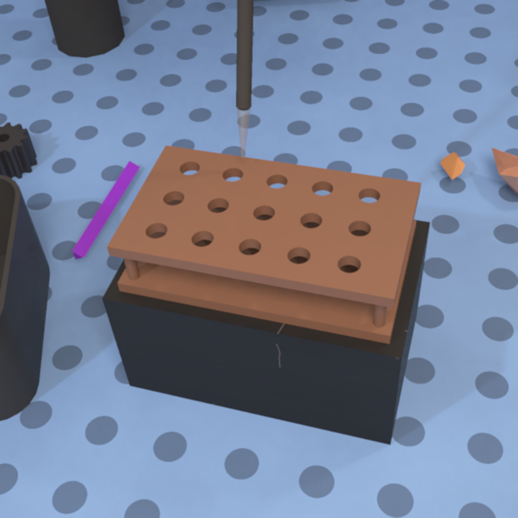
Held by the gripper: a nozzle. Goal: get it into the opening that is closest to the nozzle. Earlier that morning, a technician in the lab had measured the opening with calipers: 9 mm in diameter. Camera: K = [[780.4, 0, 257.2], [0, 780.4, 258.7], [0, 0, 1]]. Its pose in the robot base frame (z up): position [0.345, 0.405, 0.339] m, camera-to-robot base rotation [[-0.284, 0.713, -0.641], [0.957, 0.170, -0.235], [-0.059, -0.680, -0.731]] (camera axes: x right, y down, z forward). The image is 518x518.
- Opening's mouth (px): (232, 174)
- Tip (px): (242, 157)
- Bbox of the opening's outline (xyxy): [222, 168, 243, 181]
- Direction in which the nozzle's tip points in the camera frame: [-0.03, 0.85, 0.52]
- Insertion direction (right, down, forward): [0.06, 0.68, 0.73]
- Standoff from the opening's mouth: 6 mm
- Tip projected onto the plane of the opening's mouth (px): (243, 168)
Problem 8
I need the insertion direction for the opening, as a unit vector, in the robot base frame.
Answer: [0.00, 0.00, -1.00]
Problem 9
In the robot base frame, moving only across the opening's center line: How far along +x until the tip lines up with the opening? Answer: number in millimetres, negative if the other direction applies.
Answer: +5
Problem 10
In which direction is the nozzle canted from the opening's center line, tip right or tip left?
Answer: Left
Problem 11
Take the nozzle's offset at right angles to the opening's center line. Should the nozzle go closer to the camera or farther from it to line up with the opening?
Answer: Closer
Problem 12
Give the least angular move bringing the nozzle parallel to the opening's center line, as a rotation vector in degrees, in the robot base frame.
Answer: [0, 16, 0]
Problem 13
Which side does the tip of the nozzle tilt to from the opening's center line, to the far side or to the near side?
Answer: Near side
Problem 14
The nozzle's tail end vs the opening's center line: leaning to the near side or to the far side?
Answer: Far side
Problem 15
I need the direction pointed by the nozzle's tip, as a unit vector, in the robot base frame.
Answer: [0.28, 0.00, -0.96]
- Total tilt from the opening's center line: 16°
